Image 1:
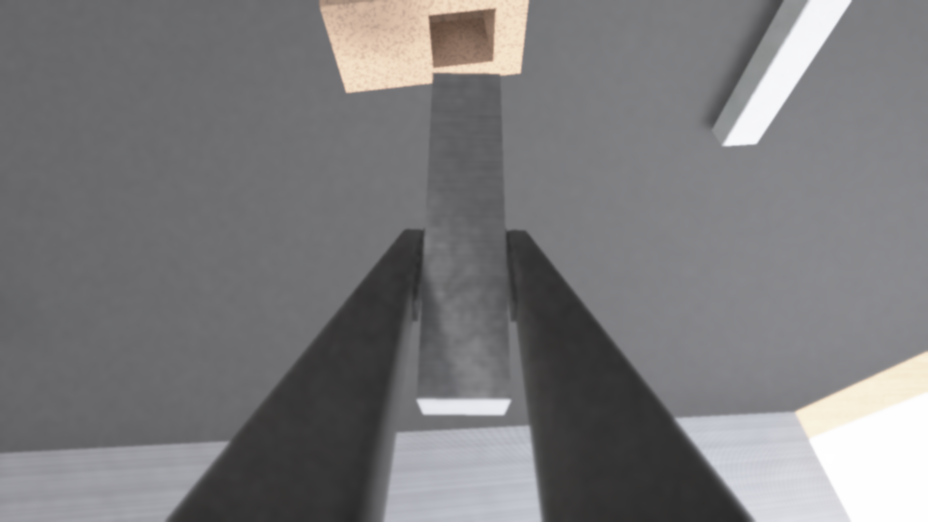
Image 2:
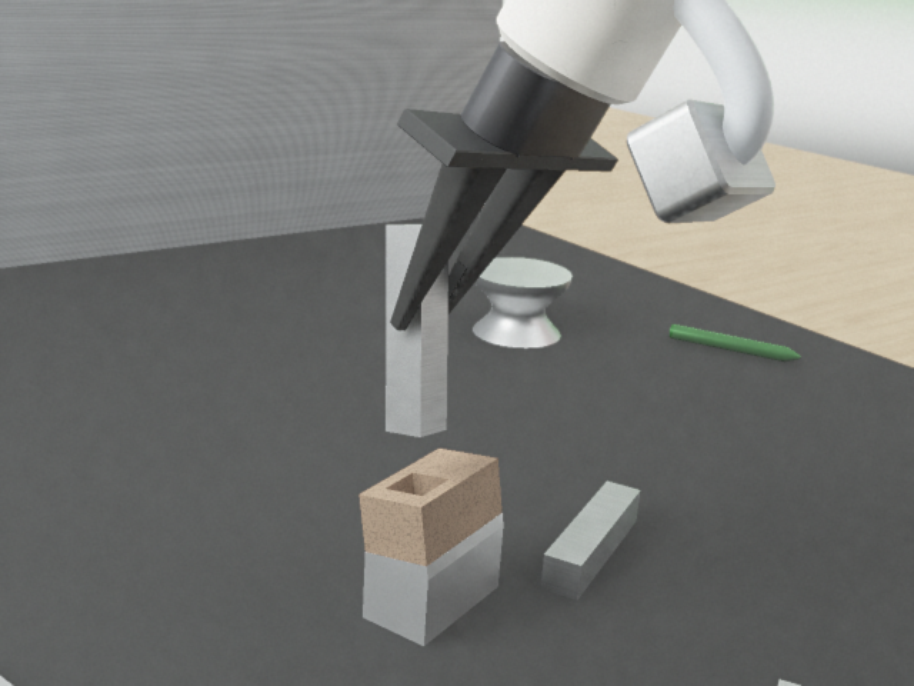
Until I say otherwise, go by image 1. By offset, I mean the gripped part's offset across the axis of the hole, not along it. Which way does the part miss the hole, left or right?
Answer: left
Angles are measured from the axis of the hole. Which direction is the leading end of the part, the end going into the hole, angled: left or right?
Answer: right
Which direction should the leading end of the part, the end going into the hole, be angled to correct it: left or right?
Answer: left
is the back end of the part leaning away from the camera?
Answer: no
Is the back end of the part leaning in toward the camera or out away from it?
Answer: toward
